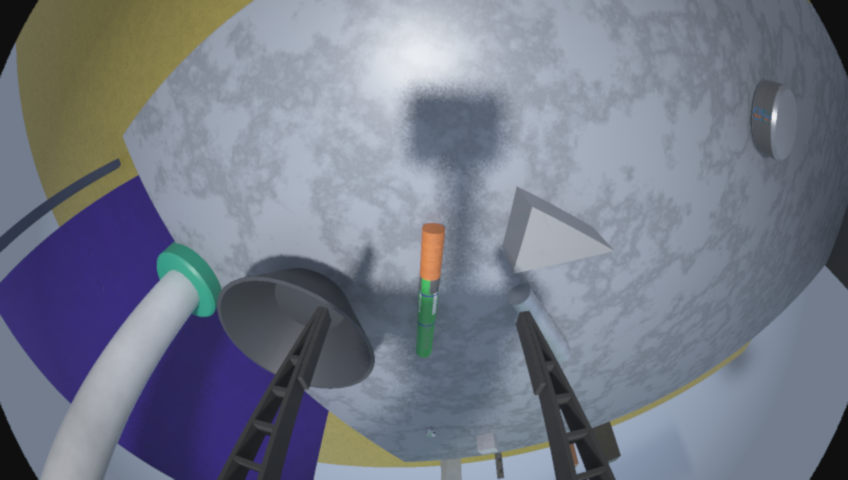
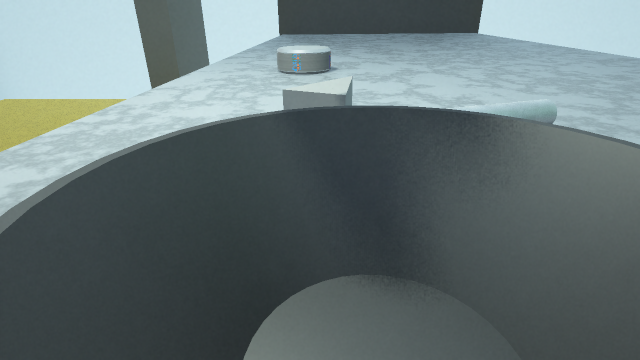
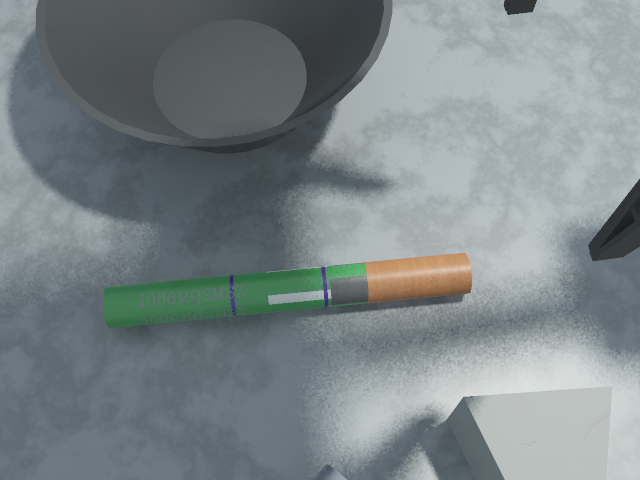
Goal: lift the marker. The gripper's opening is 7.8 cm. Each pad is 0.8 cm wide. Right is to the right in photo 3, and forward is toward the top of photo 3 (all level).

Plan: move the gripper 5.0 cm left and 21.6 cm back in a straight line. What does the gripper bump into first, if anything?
Nothing
